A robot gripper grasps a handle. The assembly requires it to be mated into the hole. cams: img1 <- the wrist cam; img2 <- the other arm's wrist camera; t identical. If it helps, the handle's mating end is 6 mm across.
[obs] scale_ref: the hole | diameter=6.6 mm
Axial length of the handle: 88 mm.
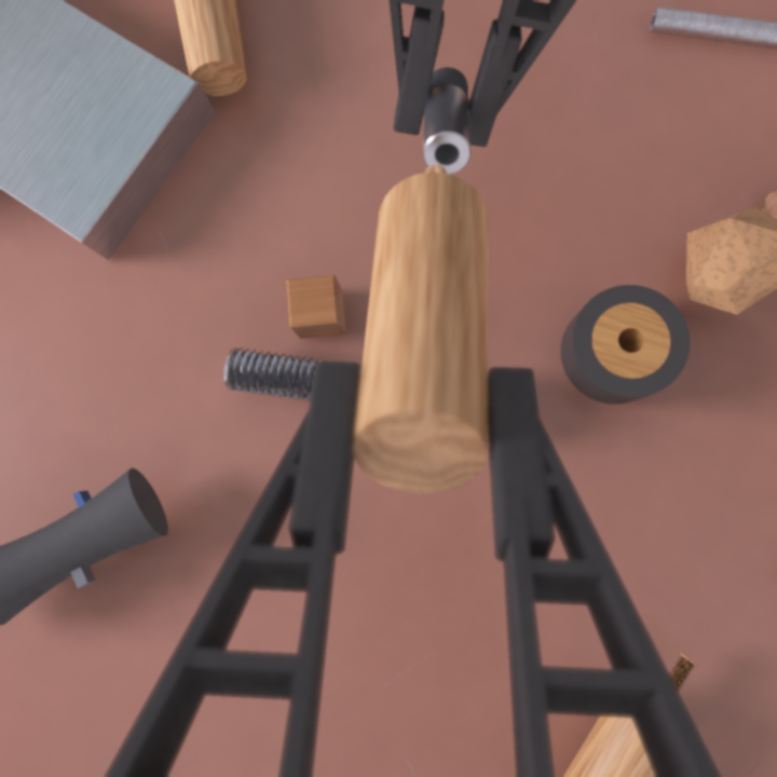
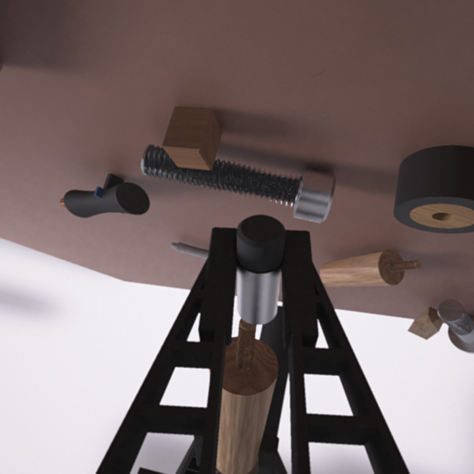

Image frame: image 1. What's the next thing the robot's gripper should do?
Swing the handle's back end 7° away from the camera, pivoting on its tip. Shift the handle 2.7 mm right. Then push it straight in.

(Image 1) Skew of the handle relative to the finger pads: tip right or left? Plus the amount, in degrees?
Right, 2°
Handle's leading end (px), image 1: (435, 175)
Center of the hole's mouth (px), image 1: (446, 154)
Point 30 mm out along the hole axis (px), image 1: (447, 230)
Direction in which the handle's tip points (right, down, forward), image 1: [0.08, -0.72, 0.69]
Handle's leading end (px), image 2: (248, 322)
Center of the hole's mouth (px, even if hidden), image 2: (256, 308)
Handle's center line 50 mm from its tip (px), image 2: (239, 406)
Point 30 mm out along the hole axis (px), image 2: (254, 359)
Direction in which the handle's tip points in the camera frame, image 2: [0.05, -0.80, -0.60]
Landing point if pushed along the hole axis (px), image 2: (248, 306)
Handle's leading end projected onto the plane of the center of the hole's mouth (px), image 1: (436, 155)
